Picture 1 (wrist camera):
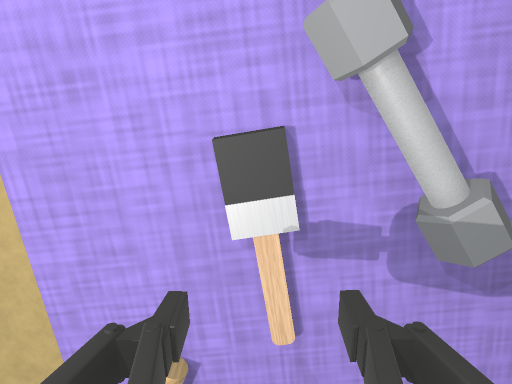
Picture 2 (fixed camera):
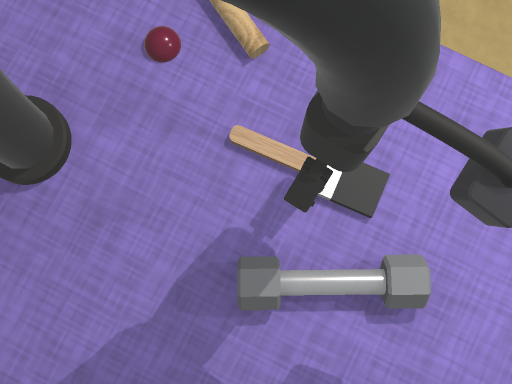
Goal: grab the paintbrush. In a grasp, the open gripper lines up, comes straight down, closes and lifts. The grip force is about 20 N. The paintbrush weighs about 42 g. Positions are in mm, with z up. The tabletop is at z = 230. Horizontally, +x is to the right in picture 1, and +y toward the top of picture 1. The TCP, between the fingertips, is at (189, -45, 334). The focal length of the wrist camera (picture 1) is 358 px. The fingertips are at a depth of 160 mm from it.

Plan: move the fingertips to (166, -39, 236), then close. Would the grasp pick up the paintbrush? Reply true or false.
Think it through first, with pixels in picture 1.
Open fingertips: (183, 215) and (278, 214)
Their height above the table: 6 mm
Way in: a finger hits the paintbrush at (279, 207).
Answer: false

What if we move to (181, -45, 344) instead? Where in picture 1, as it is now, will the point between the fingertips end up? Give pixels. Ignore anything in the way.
(243, 321)

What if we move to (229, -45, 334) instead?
(353, 307)

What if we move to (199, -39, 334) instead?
(286, 297)

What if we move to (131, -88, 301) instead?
(160, 336)

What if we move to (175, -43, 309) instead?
(236, 275)

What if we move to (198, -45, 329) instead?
(282, 301)

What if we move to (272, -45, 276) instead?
(402, 250)

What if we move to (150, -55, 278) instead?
(198, 265)
